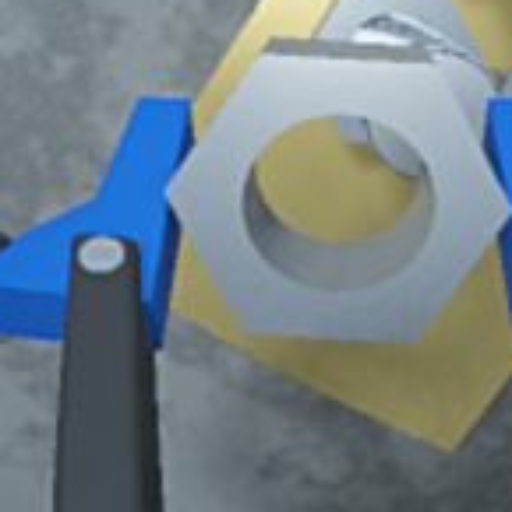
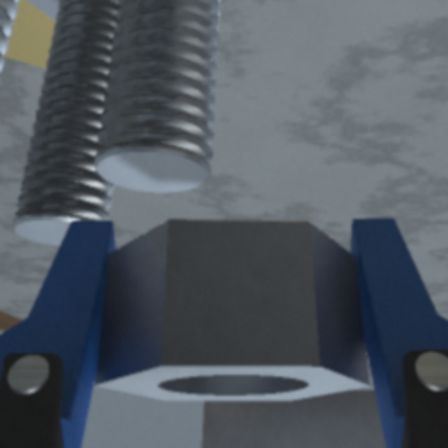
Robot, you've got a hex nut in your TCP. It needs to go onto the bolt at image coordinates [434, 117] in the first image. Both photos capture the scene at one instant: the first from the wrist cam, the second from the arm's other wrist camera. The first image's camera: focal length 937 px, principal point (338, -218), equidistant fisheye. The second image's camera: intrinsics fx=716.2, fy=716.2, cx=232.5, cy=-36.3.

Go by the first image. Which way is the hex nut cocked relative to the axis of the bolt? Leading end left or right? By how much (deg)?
2° right
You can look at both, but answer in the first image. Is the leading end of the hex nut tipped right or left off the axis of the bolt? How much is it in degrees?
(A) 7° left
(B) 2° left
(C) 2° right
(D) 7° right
C
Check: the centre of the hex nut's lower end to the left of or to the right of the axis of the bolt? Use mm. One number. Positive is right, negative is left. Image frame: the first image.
-14
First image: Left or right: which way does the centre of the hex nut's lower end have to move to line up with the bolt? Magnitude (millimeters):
14 mm right
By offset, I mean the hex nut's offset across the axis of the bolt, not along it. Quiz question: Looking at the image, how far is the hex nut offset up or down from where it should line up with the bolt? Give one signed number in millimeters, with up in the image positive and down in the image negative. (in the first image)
-4 mm
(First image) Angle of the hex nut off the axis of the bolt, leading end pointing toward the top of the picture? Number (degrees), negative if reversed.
+1
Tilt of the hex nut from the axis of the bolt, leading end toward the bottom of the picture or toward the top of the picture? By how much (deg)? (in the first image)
1° up
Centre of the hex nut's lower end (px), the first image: (338, 166)
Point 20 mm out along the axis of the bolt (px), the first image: (458, 148)
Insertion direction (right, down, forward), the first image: [-0.04, 0.17, 0.99]
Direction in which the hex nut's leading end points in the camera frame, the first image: [0.00, 0.16, 0.99]
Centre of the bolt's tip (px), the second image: (152, 173)
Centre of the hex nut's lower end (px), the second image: (232, 254)
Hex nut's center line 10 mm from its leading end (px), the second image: (233, 328)
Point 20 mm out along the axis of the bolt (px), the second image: (138, 306)
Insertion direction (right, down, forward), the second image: [0.03, -0.80, 0.60]
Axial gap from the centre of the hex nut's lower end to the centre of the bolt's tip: 13 mm
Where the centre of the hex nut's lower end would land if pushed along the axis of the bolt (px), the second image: (235, 167)
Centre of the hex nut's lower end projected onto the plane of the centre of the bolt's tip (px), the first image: (335, 143)
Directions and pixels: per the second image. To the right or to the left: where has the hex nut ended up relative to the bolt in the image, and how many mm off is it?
To the right, 13 mm
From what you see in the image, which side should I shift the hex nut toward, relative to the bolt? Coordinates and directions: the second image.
The left
